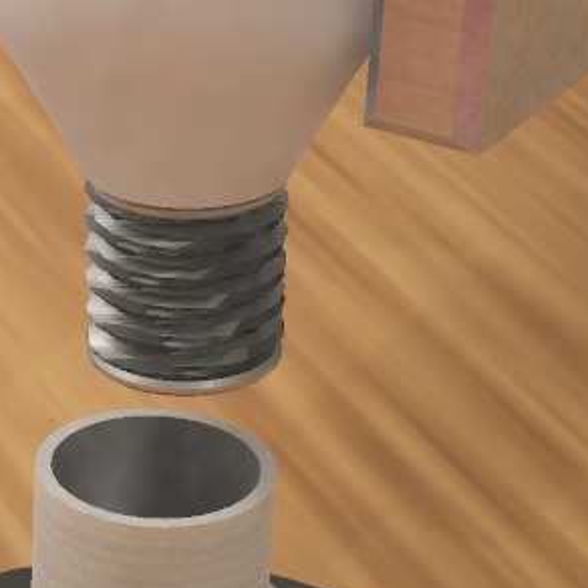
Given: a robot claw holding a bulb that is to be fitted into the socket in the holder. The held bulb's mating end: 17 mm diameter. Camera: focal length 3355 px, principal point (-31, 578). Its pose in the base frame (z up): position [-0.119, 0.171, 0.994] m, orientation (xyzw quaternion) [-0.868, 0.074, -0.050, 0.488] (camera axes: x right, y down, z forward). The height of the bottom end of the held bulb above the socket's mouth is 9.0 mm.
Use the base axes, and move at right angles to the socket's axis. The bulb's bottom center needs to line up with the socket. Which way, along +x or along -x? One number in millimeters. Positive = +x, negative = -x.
-2.7

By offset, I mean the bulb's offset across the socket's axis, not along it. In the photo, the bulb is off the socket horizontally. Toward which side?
The right side

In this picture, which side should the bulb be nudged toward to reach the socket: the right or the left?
It should be nudged toward the left.

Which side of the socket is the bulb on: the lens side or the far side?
the far side

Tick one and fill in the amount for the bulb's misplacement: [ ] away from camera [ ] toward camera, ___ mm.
Away from camera, 3.1 mm

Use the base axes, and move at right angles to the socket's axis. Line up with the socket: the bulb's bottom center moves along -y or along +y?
-y

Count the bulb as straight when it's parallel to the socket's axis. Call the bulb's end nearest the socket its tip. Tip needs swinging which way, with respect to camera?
Away from the camera.

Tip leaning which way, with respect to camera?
Toward the camera.

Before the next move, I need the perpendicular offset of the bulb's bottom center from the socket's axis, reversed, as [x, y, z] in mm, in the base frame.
[-2.7, -2.5, 0.0]

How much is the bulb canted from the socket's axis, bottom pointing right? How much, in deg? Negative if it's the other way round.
+2.1

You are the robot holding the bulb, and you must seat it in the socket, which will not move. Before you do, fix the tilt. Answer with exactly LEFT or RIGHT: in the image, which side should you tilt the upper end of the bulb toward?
RIGHT
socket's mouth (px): (155, 465)
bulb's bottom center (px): (184, 355)
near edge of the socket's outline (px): (152, 518)
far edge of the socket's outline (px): (158, 415)
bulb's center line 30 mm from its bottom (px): (189, 15)
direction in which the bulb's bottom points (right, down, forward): [0.02, 0.87, 0.49]
